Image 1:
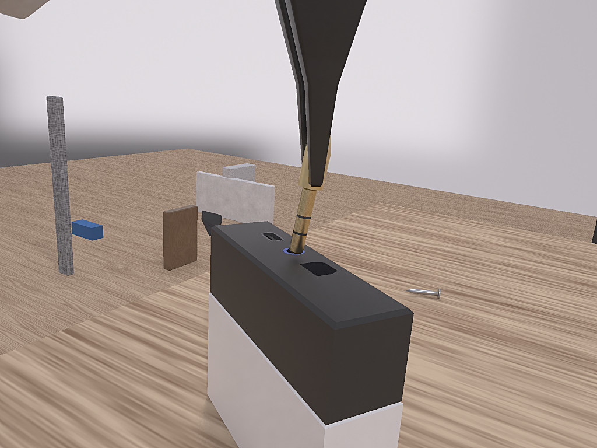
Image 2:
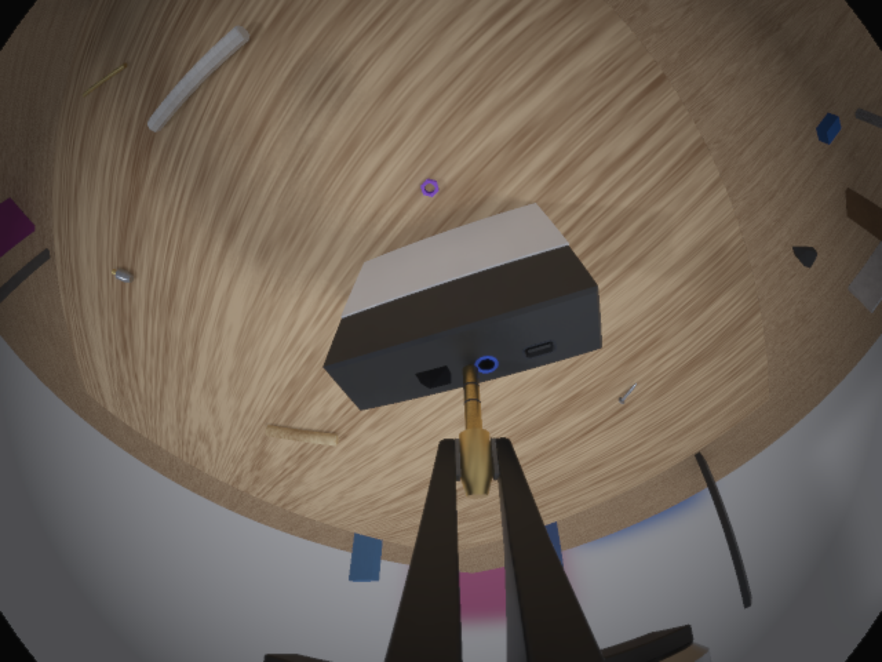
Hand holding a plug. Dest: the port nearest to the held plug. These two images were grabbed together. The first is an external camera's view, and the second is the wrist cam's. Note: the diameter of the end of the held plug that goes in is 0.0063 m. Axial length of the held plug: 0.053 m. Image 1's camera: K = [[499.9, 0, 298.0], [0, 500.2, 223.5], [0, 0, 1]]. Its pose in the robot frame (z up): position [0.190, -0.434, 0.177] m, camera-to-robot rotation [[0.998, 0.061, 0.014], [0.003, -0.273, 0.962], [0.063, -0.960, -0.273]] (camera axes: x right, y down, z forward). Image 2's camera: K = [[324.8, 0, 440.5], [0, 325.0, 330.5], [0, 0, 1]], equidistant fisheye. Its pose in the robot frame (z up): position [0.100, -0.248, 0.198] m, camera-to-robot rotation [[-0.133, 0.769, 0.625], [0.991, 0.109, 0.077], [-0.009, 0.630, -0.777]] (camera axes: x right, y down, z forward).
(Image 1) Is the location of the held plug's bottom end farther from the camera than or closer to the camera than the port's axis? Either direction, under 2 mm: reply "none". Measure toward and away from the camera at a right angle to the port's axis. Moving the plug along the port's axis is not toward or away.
closer
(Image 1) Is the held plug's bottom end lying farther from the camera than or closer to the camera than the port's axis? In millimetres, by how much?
7 mm closer
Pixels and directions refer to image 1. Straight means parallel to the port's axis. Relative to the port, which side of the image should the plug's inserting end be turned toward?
Right
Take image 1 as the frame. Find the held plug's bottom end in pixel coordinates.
[295, 252]
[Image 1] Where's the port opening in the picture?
[293, 251]
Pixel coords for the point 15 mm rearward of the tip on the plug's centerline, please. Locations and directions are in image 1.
[302, 220]
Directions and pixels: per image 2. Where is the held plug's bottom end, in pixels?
[470, 367]
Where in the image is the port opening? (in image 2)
[486, 364]
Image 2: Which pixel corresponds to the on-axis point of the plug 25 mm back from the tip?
[473, 422]
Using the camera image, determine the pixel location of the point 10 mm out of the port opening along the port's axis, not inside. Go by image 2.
[488, 382]
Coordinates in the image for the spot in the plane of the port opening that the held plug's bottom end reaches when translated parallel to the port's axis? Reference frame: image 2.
[469, 364]
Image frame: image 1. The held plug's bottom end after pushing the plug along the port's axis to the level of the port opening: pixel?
[295, 256]
